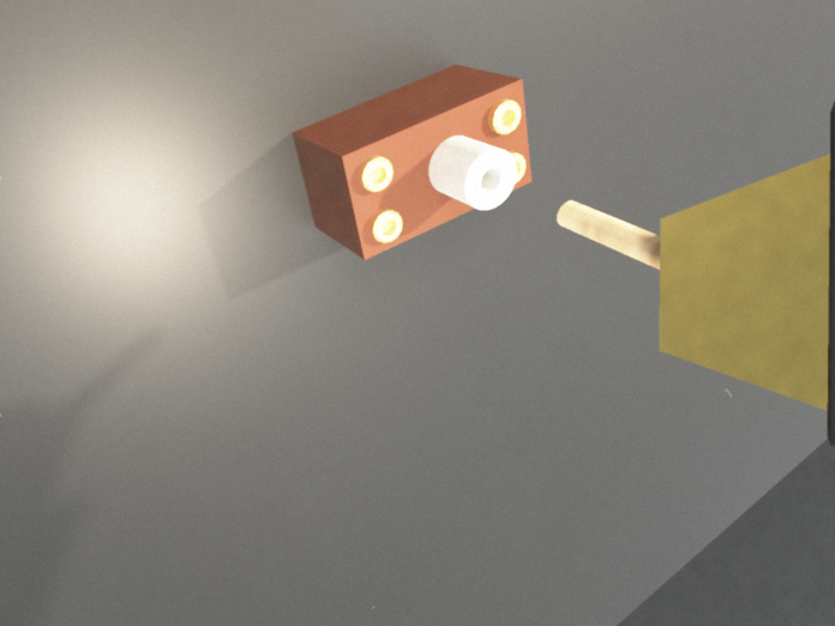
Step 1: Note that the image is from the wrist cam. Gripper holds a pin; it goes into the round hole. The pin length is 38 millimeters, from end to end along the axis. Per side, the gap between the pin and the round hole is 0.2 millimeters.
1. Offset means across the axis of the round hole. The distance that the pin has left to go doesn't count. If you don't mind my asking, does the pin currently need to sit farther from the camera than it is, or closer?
farther
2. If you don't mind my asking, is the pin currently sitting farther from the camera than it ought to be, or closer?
closer
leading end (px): x=567, y=213
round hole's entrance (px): x=492, y=180
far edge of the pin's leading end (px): x=575, y=216
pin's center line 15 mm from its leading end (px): x=647, y=247
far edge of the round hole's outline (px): x=501, y=183
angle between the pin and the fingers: 24 degrees
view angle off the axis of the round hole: 43 degrees
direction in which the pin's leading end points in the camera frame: [-0.42, -0.40, 0.81]
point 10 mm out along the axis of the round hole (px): x=530, y=195
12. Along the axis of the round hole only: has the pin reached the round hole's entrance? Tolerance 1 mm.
no
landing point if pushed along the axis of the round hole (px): x=482, y=179
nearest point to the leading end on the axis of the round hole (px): x=578, y=214
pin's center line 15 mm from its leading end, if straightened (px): x=644, y=244
